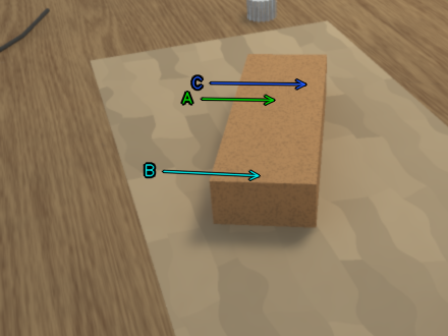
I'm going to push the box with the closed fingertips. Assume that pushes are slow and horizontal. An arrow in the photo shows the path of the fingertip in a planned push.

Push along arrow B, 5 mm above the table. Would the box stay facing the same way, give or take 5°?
No.
